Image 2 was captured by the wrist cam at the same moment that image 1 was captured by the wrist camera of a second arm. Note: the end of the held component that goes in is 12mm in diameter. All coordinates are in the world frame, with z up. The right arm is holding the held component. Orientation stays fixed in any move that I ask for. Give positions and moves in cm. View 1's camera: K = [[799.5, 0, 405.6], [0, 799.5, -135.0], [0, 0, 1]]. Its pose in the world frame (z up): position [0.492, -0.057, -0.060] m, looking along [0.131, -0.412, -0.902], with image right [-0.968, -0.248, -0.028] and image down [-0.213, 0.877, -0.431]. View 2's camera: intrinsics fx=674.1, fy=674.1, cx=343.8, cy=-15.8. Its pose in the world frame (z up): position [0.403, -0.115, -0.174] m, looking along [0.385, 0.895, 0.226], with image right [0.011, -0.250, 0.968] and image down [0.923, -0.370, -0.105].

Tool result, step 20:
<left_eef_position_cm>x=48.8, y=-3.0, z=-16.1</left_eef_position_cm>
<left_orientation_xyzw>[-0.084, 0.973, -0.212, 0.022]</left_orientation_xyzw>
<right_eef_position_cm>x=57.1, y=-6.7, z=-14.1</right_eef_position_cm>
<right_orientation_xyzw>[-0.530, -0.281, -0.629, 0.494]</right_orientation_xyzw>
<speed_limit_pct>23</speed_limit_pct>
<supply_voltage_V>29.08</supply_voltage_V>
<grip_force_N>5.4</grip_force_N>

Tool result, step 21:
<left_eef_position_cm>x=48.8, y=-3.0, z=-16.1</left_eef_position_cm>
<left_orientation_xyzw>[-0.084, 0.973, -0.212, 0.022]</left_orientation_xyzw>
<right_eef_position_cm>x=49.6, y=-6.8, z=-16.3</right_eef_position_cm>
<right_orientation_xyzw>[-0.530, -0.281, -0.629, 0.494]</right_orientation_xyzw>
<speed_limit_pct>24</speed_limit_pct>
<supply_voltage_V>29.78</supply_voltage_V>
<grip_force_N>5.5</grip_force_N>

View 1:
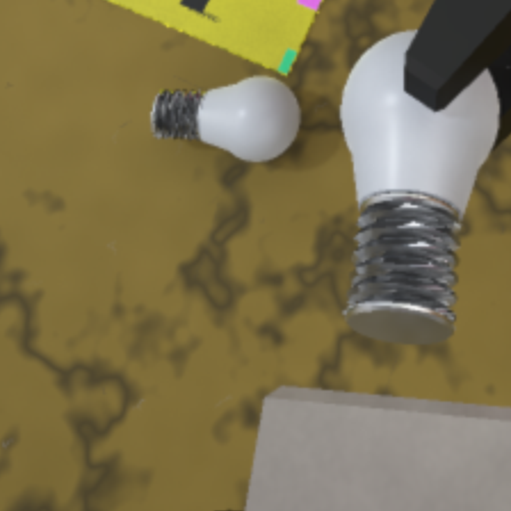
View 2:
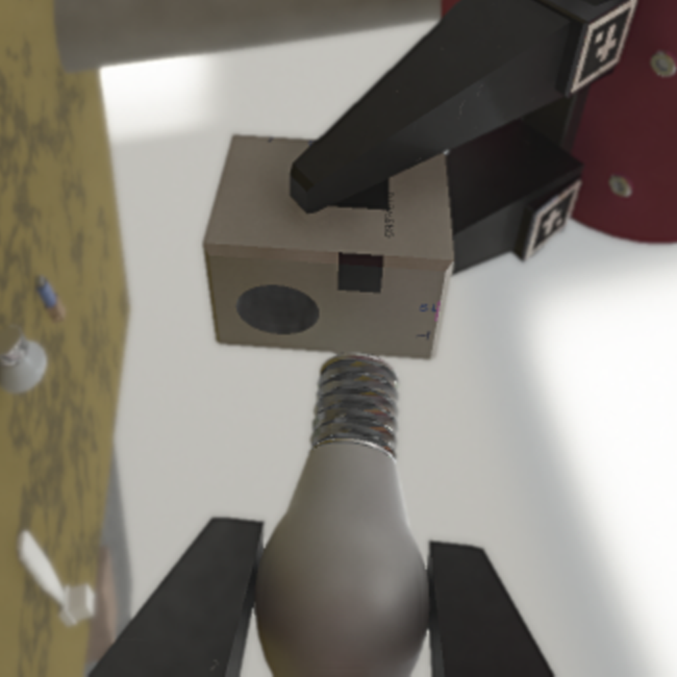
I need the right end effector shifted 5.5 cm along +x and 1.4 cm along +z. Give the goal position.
x=55.1, y=-6.8, z=-14.9

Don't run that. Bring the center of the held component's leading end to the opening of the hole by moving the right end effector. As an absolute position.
x=49.3, y=-5.7, z=-17.3

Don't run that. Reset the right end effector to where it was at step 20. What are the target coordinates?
x=57.1, y=-6.7, z=-14.1
